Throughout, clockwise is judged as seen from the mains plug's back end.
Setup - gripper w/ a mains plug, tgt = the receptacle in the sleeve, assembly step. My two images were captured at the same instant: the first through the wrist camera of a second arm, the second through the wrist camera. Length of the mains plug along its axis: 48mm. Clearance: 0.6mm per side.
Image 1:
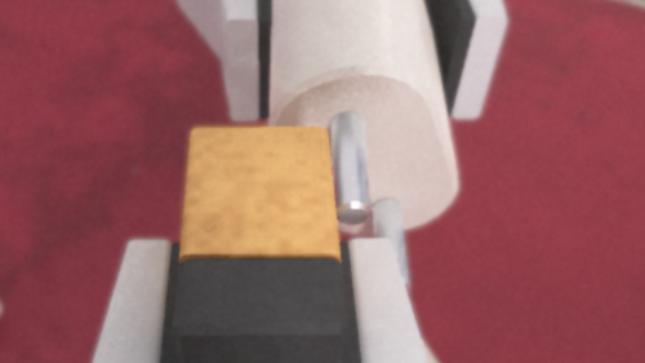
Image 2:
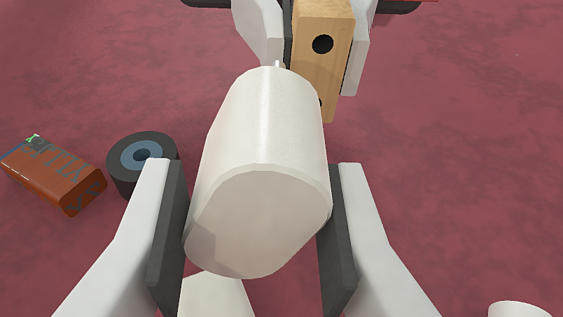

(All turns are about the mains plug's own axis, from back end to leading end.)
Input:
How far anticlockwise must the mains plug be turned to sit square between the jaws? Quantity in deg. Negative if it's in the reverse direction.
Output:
+24
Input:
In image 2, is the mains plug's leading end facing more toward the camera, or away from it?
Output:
Away
